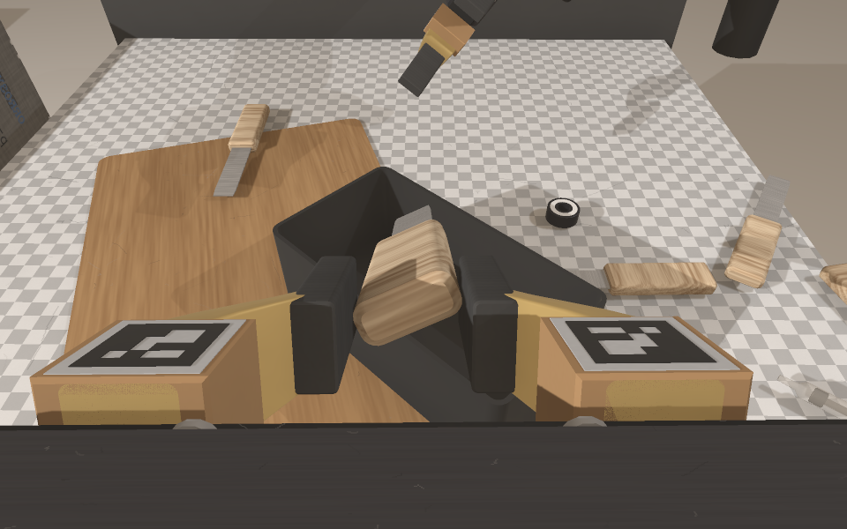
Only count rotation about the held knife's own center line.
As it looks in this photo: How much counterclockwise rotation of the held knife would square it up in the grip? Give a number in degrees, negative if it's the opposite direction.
-24

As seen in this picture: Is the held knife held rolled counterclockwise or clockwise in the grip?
Counterclockwise

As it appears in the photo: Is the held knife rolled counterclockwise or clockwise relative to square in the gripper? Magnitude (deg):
Counterclockwise, 24°
